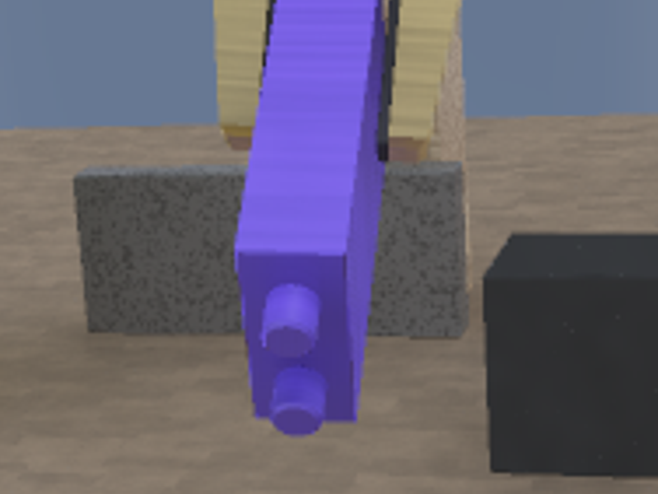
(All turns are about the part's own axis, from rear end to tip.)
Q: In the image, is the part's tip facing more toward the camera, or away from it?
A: Toward

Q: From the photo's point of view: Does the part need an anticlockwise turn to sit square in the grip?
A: No

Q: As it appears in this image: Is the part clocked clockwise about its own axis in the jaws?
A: No
